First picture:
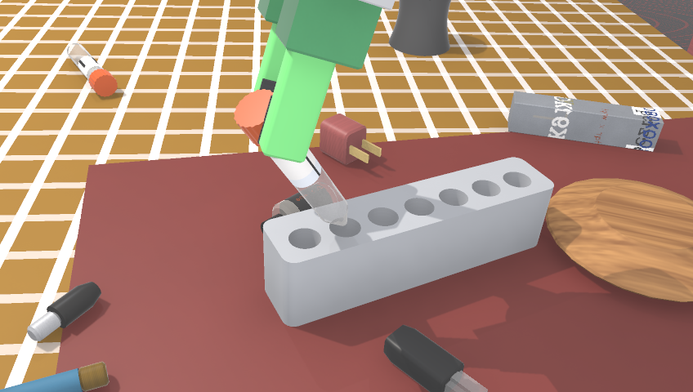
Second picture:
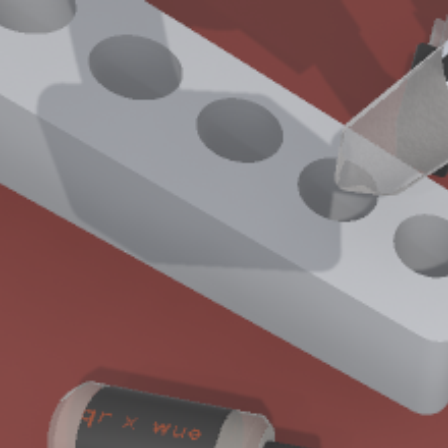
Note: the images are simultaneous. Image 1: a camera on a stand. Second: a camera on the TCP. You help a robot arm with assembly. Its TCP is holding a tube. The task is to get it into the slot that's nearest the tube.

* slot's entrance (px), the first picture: (345, 227)
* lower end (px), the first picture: (343, 222)
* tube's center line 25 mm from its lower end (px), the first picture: (324, 197)
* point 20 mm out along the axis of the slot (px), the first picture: (347, 194)
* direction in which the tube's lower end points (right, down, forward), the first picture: [0.36, 0.51, 0.78]
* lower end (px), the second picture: (343, 181)
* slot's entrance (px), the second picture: (338, 189)
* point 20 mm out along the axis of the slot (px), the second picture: (332, 118)
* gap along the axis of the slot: 3.3 mm
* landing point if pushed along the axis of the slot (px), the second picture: (343, 191)
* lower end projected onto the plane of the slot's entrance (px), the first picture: (343, 227)

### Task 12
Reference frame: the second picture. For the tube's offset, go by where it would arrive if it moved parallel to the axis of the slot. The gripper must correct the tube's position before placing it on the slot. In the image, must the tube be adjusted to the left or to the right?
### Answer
To the left

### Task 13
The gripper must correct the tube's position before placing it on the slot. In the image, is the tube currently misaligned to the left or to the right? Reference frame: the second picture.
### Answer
To the right

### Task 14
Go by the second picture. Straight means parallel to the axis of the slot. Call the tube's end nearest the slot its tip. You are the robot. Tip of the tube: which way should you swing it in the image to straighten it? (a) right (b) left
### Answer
a

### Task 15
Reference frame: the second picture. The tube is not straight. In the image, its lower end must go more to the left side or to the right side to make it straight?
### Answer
right

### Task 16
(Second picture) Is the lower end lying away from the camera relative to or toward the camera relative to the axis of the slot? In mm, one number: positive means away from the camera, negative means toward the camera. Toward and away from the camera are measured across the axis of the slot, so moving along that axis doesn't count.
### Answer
-0.5

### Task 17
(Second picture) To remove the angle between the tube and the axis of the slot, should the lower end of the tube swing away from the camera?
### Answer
no

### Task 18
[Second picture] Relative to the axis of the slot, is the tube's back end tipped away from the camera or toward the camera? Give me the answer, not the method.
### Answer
toward

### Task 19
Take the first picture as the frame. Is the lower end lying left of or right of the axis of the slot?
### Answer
left

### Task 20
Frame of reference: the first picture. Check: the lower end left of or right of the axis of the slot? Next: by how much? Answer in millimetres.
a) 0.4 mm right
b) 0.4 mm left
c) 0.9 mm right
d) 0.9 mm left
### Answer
d
